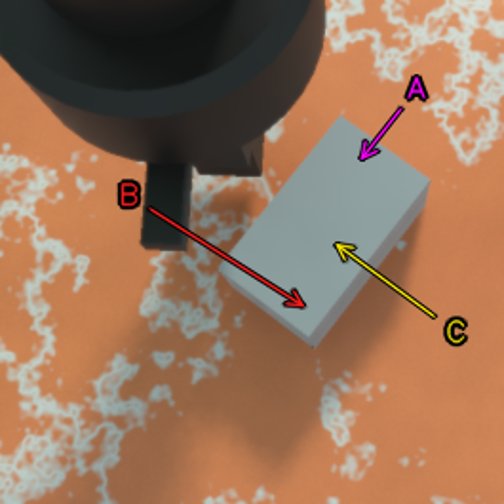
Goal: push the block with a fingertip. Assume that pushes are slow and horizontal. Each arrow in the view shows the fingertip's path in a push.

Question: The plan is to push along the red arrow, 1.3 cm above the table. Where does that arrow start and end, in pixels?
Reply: From [150, 208] to [302, 305]

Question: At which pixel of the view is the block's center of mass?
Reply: [327, 235]

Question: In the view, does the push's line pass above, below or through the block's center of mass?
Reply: Below it

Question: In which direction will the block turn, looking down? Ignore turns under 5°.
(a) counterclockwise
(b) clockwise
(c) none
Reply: a
